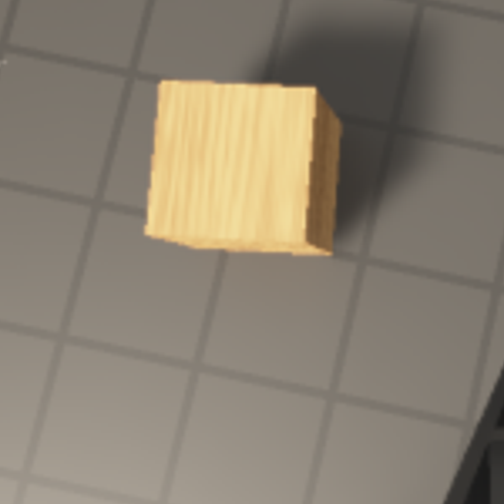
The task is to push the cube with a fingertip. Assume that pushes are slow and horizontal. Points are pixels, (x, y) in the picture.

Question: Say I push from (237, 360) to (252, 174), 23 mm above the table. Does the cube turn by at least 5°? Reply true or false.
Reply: false
